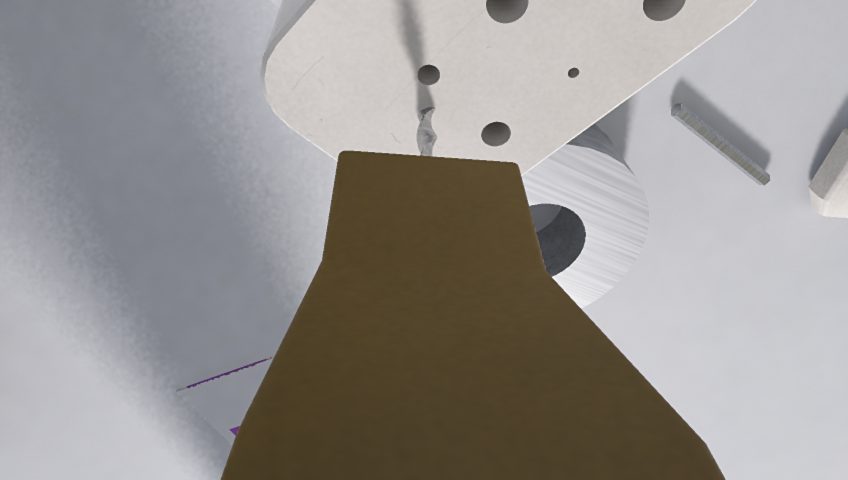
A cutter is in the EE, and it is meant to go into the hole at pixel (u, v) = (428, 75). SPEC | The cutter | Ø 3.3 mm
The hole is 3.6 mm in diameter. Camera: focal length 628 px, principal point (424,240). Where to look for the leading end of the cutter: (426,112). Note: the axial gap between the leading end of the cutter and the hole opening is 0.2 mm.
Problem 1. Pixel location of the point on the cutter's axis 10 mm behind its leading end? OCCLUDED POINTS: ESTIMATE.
(427,149)
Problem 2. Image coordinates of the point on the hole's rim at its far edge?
(429,85)
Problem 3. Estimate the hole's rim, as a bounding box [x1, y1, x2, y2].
[417, 64, 440, 85]
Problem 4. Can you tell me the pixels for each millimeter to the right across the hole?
6.5
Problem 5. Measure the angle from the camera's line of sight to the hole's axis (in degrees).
30
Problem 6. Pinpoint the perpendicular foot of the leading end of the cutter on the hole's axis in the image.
(428,75)
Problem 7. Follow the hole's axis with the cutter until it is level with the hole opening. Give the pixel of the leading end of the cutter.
(426,111)
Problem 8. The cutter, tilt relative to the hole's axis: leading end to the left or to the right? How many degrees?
0 degrees
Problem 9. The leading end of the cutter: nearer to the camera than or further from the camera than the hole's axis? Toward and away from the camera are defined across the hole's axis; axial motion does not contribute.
further
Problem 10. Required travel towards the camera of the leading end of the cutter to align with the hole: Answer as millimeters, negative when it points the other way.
6.6
